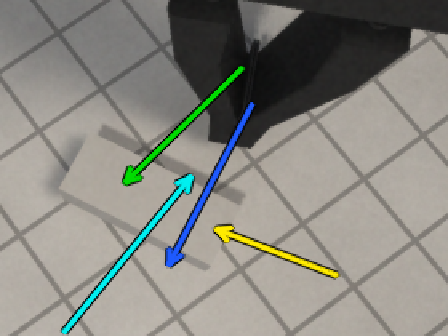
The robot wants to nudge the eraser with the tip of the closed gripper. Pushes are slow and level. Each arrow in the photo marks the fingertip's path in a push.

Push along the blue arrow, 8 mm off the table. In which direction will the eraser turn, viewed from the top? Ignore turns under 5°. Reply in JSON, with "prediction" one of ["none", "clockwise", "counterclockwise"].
{"prediction": "clockwise"}
